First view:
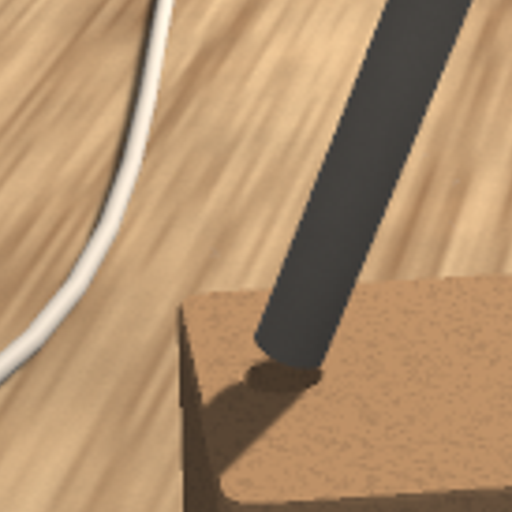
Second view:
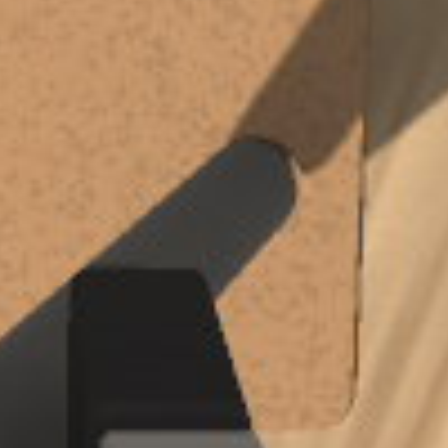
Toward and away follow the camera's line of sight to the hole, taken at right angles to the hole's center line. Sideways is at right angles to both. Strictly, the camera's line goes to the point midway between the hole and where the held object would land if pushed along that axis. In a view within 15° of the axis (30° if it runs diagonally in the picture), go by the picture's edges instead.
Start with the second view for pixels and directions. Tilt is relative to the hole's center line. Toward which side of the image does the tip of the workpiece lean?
Right
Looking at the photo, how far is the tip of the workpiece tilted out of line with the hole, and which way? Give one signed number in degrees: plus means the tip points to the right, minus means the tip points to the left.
16.5°
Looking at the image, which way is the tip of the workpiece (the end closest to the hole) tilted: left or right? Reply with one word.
right
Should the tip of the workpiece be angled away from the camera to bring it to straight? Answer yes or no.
no
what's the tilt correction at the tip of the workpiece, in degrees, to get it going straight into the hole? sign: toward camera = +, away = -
+11.8°
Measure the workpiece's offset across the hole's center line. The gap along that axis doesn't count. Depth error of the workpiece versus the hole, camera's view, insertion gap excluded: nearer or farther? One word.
nearer
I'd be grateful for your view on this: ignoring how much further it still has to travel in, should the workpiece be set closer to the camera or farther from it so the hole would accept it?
farther
